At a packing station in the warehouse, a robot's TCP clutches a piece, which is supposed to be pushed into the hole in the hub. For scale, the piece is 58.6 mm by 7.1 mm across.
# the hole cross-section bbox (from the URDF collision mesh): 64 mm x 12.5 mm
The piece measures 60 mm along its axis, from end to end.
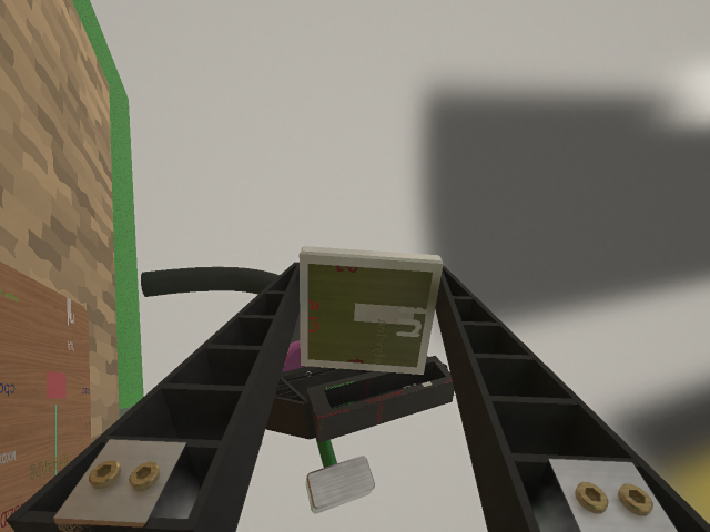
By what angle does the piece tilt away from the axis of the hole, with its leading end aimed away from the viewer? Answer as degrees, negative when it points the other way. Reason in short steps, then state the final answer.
If it were straight, the piece would be seen about 48° from end-on
It's seen about 49° from end-on
Its tail end leans 49 - 48 = 1° away from the viewer, so its leading end points toward the viewer
So: -1
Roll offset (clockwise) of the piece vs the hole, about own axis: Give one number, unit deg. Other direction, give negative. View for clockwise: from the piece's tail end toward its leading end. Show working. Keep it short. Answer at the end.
Across its leading end, its midline runs from x=303, y=362 to x=420, y=370
Matched to the hole, that would run from x=304, y=379 to x=413, y=355
So it's rolled about 24° clockwise
So: +24
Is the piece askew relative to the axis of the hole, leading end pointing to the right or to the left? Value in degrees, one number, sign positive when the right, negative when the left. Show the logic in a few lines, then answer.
Leading end at x=361, y=366
50 mm back along its center line: x=369, y=275
If it were straight, that would be at x=366, y=276
The difference has a component of 3.1 px to the right
At about 2.35 px/mm, that's 3.1 / 2.35 = 1.3 mm
Its tail end leans asin(1.3 / 50) = 1° that way, so its leading end points to the left
So: -1
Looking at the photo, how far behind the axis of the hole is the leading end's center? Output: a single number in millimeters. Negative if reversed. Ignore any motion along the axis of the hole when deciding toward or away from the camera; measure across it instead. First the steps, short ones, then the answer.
Leading end at x=361, y=366, hole at x=386, y=383
Gap along the axis ≈ 15.7 mm
Pushed straight in, it lands at x=360, y=390
Its miss has a component of 9.3 px toward the viewer
Scale that way ≈ 1.45 px/mm
Offset = 9.3 / 1.45 = 6.4 mm
So: -6.4
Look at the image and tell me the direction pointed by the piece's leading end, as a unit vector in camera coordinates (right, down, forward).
[-0.05, 0.90, 0.44]
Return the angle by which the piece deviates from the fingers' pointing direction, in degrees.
92
